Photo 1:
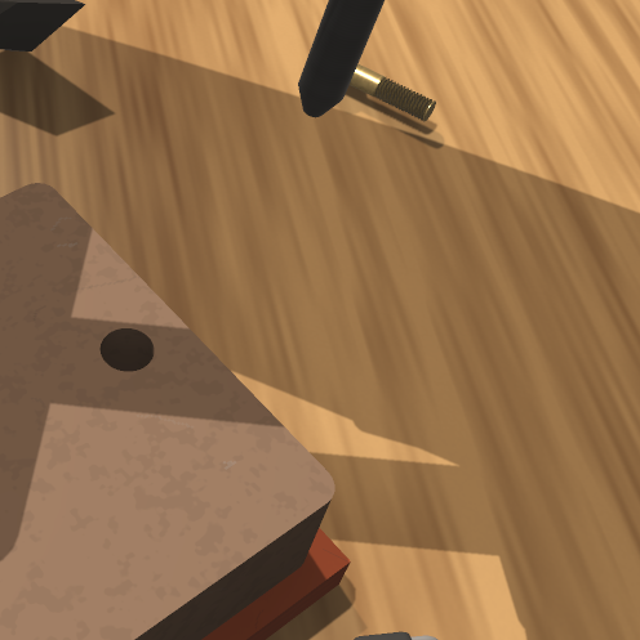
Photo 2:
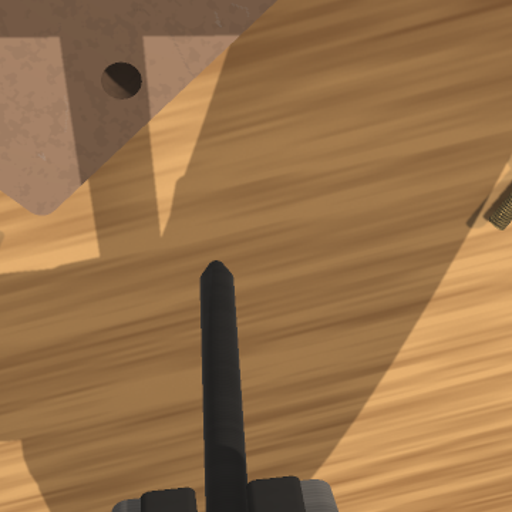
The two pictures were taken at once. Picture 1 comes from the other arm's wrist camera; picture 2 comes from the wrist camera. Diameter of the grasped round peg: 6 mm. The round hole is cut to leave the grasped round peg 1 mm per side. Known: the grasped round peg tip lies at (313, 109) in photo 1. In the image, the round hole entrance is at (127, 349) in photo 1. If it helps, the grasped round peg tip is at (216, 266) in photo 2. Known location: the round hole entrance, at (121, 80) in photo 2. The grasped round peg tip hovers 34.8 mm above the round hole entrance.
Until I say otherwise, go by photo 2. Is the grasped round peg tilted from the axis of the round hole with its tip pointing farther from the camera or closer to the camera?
closer
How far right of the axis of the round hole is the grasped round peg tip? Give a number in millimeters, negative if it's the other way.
+15.6
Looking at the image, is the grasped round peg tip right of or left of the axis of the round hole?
right
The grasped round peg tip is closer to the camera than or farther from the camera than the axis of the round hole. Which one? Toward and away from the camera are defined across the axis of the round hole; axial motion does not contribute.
farther
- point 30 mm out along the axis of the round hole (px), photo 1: (138, 205)
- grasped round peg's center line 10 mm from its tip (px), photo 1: (337, 48)
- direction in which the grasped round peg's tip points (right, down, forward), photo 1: [-0.13, 0.55, 0.83]
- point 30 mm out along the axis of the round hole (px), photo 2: (119, 156)
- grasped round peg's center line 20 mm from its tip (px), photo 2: (220, 350)
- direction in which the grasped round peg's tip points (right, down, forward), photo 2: [-0.04, -0.62, 0.79]
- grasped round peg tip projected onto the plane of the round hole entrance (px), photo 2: (203, 166)
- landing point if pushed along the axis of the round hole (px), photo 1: (269, 285)
